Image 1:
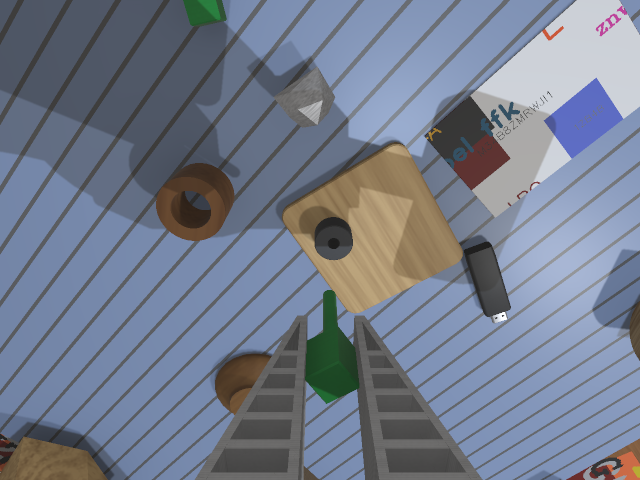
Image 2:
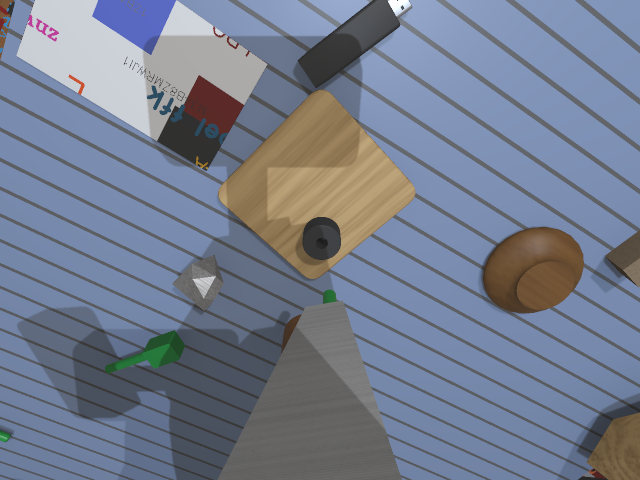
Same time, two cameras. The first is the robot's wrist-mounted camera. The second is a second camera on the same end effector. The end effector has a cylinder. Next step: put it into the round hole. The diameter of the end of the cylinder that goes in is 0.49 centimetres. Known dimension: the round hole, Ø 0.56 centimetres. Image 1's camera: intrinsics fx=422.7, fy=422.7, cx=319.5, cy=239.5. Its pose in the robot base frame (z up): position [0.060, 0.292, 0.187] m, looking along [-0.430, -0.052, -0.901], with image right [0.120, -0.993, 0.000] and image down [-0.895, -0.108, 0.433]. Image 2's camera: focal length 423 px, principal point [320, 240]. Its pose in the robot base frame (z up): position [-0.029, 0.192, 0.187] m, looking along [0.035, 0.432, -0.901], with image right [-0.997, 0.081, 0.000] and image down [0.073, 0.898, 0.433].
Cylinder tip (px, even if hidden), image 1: [329, 294]
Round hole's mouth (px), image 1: [333, 243]
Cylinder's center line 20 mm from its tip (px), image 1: [330, 327]
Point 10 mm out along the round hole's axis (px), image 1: [334, 253]
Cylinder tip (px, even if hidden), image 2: [329, 294]
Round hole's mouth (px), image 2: [321, 243]
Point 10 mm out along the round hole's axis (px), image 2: [321, 253]
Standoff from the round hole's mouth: 38.8 mm
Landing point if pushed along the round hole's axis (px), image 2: [327, 247]
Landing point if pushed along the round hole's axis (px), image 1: [327, 247]

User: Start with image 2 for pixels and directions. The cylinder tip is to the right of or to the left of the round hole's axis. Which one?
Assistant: Right

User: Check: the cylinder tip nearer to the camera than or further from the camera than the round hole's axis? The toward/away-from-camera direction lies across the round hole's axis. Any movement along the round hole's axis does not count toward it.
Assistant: Further

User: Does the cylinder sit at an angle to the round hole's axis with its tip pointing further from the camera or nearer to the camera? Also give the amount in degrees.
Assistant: Can't tell exactly from this view: probably between 19 deg nearer and 10 deg further. I'd look again from closer, or from another side.
